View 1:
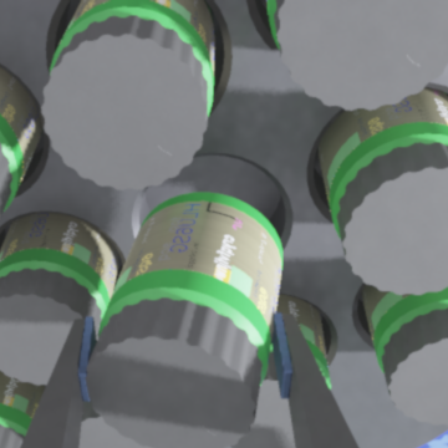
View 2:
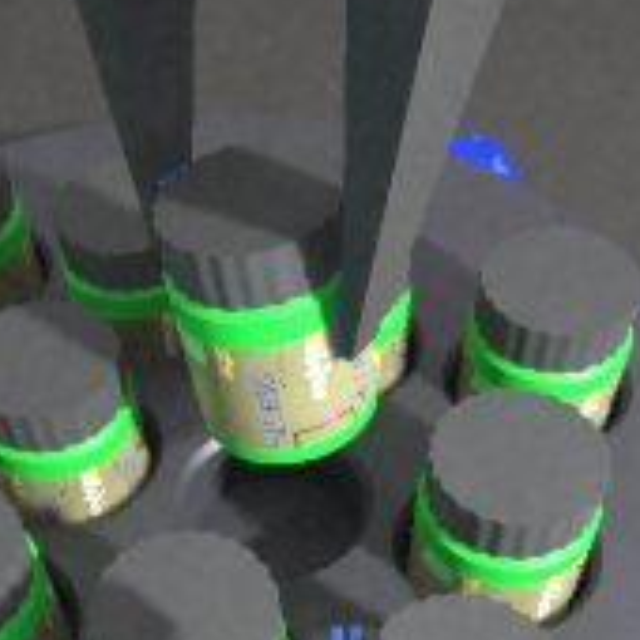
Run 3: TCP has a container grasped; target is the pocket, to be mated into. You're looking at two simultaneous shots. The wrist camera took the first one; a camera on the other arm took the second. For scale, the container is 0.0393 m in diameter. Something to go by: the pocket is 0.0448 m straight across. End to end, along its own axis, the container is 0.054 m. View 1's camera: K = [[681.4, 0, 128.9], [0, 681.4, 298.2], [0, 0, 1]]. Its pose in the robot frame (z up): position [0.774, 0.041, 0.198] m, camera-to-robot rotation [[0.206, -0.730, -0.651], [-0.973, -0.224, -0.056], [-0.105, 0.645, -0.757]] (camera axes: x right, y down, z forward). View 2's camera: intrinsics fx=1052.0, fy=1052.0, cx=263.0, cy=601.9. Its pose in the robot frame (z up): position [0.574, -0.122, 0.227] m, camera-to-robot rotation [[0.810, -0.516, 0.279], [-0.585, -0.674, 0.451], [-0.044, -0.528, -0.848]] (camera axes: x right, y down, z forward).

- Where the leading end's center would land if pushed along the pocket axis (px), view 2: (292, 475)
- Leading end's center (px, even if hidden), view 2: (290, 406)
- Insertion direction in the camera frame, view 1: [0.10, -0.65, 0.76]
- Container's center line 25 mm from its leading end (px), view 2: (273, 318)
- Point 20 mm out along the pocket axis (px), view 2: (270, 443)
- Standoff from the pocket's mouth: 24.8 mm
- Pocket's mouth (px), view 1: (211, 224)
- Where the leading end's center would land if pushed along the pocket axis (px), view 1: (210, 201)
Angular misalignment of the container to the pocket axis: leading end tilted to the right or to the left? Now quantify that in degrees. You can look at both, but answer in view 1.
8° right
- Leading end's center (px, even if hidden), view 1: (209, 250)
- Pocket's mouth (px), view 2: (273, 497)
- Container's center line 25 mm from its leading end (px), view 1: (192, 311)
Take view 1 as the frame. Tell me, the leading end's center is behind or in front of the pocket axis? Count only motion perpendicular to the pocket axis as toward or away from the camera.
In front
